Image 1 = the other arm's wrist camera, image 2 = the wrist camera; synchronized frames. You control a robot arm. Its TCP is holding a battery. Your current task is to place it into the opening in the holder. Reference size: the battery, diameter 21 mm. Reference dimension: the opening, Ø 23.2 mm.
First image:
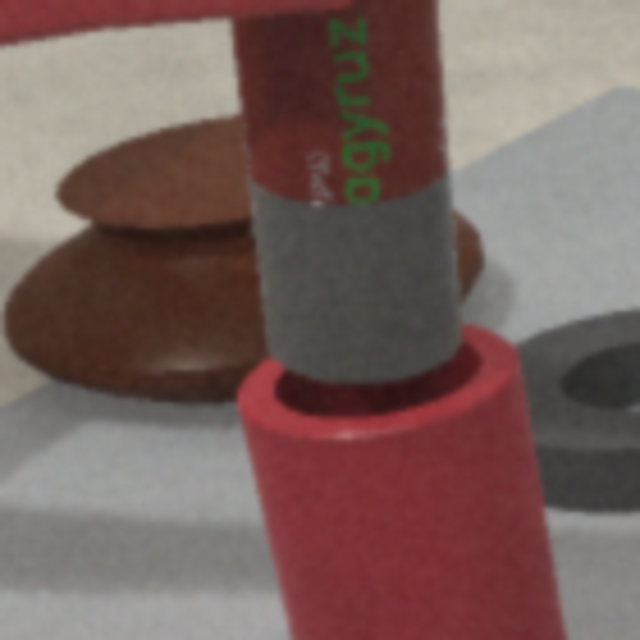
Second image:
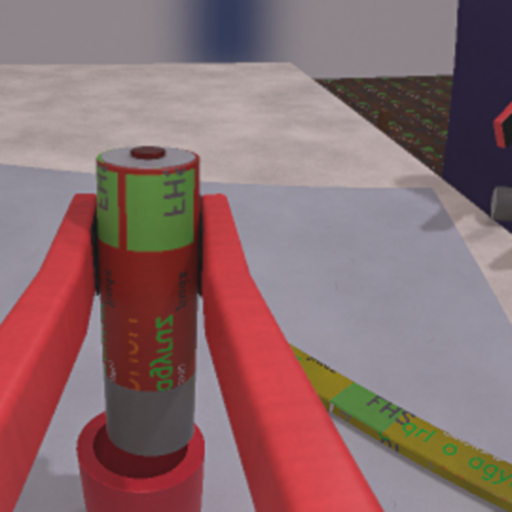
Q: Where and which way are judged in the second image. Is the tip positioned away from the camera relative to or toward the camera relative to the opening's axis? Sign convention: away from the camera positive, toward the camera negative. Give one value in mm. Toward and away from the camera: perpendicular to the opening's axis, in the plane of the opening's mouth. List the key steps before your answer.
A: The second image: tip at [150, 429], opening at [140, 444]
The first image: tip at [365, 342], opening at [377, 374]
Let g be the gap along the axis, d the offset away from the second image's camera, and s the offset to the right in the second image
s ≈ 2.5 mm
In the second image it looks 3.7 mm out along the axis: 0.66 g + 0.75 d - 0.01 s = 3.7
In the first image it looks 3.5 mm out along the axis: 0.93 g - 0.19 d - 0.31 s = 3.5
Solving: g = 4.8 mm, d = 0.8 mm
=> 0.8
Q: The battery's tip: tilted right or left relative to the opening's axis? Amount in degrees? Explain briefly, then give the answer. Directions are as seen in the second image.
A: Tip at [150, 429]
50 mm back along its center line: [148, 247]
If it were straight, that would be at [146, 260]
The difference has a component of 3.0 px right
At about 4.92 px/mm, that's 3.0 / 4.92 = 0.6 mm
Its top leans asin(0.6 / 50) = 1° that way, so its tip points left
=> Left, 1°
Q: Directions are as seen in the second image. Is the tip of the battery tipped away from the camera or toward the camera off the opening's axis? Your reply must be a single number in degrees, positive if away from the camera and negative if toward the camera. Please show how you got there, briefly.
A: Tip at [150, 429]
50 mm back along its center line: [148, 247]
If it were straight, that would be at [146, 260]
The difference has a component of 14.1 px away from the camera
At about 2.39 px/mm, that's 14.1 / 2.39 = 5.9 mm
Its top leans asin(5.9 / 50) = 7° that way, so its tip points toward the camera
=> -7
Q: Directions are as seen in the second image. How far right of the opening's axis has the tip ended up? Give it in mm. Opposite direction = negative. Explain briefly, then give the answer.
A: Tip at [150, 429], opening at [140, 444]
Gap along the axis ≈ 4.8 mm
Pushed straight in, it lands at [150, 441]
Its miss has a component of 10.3 px right
Scale that way ≈ 4.1 px/mm
Offset = 10.3 / 4.1 = 2.5 mm
=> 2.5
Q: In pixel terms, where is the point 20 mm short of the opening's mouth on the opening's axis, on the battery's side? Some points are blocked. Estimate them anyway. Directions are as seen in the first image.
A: [342, 197]
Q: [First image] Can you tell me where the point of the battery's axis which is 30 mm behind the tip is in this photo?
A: [339, 70]
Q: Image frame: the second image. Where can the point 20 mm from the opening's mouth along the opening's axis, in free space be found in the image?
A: [138, 389]
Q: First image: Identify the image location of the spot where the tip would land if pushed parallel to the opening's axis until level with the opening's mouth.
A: [373, 384]
